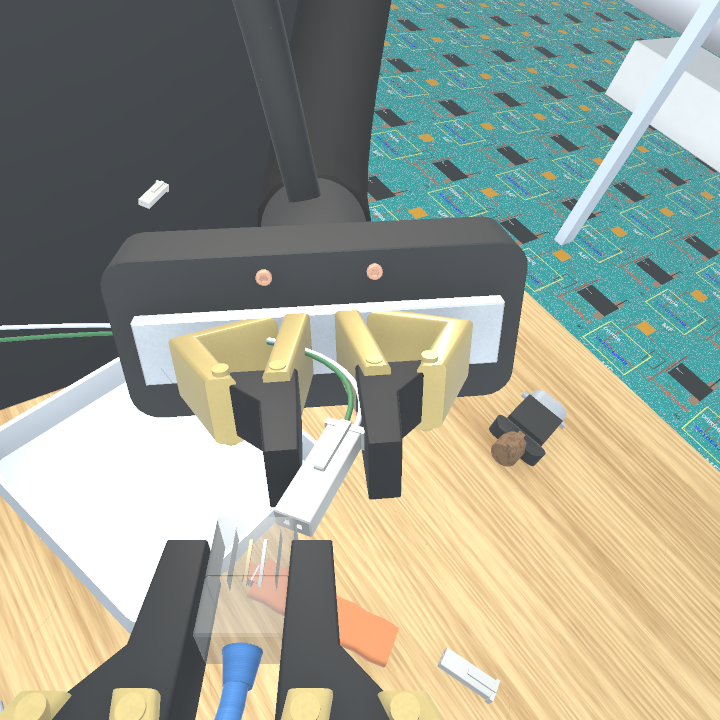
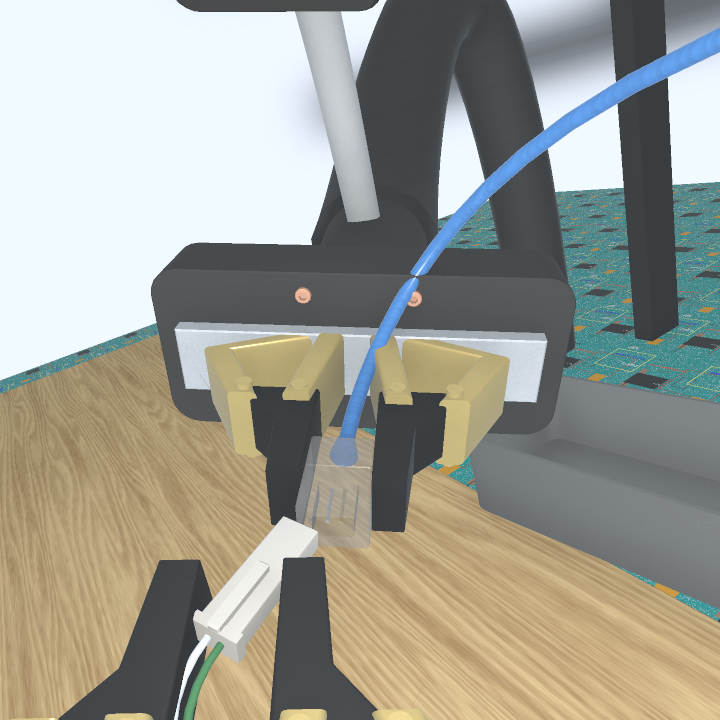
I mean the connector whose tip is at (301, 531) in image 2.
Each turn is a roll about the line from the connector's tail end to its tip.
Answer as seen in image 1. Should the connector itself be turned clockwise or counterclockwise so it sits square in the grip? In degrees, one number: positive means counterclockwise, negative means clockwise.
-2
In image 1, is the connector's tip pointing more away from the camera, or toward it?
toward
